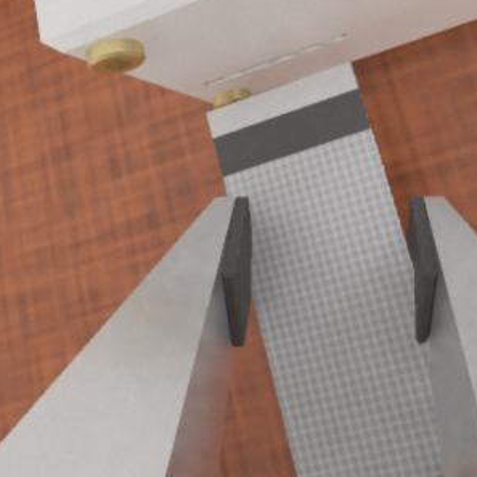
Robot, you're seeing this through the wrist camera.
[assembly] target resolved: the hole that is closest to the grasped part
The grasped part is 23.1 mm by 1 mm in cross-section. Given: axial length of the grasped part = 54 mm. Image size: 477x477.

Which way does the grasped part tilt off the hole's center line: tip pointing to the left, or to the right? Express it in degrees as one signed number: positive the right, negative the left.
-1
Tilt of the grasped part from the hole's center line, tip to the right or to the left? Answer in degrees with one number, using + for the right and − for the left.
-1
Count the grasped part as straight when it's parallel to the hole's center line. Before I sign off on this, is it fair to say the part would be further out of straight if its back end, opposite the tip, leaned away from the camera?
Yes
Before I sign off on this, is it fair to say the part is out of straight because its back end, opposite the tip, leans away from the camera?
Yes
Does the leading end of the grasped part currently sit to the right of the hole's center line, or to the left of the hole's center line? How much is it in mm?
Left, 0.6 mm
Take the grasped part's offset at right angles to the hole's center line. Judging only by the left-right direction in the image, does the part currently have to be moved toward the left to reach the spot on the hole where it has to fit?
No
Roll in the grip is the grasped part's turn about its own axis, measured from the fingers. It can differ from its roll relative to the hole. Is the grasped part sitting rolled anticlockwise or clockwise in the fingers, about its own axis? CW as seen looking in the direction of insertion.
Anticlockwise
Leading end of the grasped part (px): (277, 88)
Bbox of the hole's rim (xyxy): [203, 34, 347, 85]
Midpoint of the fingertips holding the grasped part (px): (329, 230)
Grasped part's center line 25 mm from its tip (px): (324, 258)
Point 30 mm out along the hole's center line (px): (324, 258)
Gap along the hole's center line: 5.0 mm
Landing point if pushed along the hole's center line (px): (269, 57)
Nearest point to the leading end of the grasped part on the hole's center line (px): (282, 91)
